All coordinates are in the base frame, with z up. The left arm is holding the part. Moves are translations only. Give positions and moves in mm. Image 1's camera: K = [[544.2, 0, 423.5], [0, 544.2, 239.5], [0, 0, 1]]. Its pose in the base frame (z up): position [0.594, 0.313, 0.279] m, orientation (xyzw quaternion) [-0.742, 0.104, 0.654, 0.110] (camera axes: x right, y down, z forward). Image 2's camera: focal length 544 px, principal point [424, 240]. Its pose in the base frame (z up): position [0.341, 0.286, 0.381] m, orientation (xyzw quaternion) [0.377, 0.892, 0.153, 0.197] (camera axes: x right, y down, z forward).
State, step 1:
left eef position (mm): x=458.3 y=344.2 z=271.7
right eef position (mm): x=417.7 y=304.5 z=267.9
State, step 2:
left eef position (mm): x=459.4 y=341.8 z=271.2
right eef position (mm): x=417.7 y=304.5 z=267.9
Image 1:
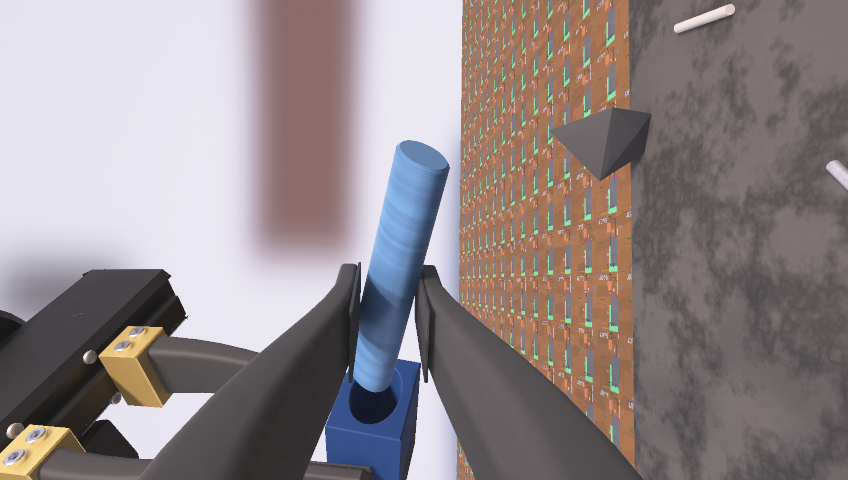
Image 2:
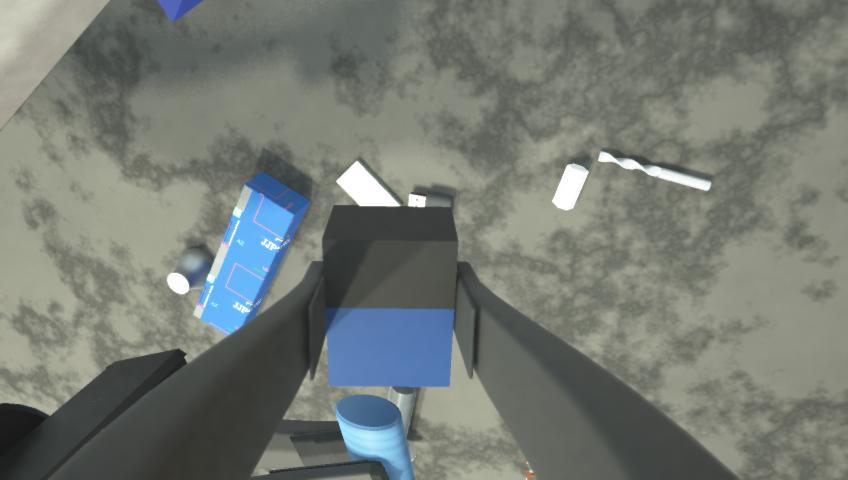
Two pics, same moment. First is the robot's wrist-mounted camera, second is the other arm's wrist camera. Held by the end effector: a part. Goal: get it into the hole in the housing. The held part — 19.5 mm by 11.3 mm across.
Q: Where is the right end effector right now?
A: x=417.7 y=304.5 z=267.9

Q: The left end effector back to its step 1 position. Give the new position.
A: x=458.3 y=344.2 z=271.7

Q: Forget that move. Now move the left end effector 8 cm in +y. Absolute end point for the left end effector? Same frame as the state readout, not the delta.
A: x=459.4 y=421.8 z=271.2
